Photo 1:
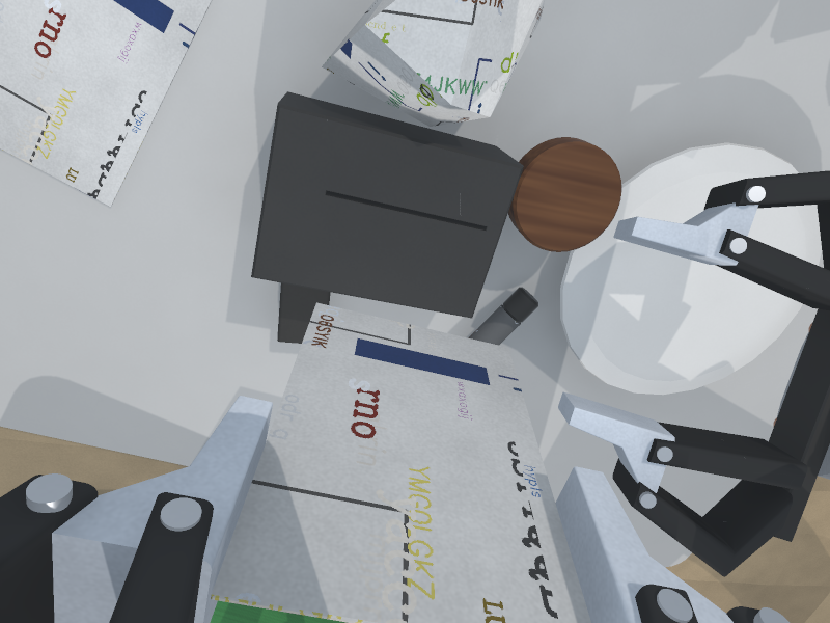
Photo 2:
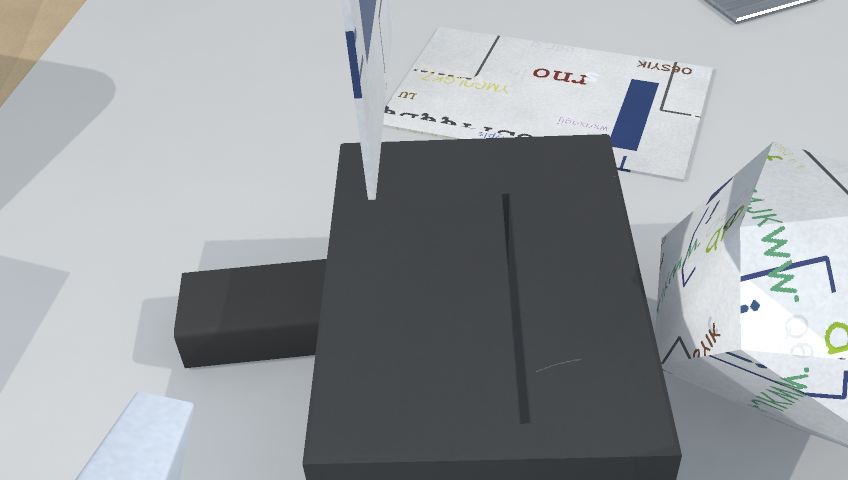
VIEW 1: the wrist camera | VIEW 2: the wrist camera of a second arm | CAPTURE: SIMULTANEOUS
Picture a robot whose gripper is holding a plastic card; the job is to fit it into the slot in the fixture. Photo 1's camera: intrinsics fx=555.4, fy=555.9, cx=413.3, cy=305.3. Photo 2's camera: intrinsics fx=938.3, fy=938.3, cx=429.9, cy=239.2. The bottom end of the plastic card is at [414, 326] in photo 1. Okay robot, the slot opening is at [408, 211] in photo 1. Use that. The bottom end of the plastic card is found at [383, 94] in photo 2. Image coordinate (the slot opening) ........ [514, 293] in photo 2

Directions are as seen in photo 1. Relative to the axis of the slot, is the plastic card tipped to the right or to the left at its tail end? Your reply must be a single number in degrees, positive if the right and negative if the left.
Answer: -7

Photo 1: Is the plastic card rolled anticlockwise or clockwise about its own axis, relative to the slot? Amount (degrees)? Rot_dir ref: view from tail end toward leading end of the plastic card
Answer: 0 deg

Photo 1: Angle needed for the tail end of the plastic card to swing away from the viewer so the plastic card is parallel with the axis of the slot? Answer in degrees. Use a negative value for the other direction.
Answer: 2

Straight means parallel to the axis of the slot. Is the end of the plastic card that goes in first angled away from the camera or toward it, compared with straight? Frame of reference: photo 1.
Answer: away

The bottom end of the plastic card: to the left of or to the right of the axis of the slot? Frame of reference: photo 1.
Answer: Left

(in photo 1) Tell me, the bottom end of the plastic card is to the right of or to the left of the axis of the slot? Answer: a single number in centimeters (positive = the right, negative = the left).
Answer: -0.87

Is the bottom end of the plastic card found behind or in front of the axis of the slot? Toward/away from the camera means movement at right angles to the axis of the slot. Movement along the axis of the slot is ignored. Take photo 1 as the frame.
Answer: Behind

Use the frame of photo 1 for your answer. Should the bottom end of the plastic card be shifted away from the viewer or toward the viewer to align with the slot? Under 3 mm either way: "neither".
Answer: Toward
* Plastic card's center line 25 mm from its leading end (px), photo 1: [414, 377]
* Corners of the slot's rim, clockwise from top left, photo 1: [329, 191], [484, 226], [483, 230], [328, 195]
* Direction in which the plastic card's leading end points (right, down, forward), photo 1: [0.00, -0.44, 0.90]
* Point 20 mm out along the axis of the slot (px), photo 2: [516, 207]
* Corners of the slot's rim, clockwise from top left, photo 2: [502, 195], [509, 195], [529, 418], [520, 418]
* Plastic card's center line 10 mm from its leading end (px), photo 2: [375, 29]
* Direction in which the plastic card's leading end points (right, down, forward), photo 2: [0.07, 0.80, 0.59]
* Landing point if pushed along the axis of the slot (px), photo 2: [403, 303]
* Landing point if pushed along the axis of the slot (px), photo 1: [398, 266]

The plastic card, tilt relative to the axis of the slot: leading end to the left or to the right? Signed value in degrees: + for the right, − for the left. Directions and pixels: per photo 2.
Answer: 2

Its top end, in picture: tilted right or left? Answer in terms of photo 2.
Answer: left

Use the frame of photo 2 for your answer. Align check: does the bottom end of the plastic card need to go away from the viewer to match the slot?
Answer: Yes

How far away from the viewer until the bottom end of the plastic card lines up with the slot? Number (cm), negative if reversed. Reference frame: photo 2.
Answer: 0.14
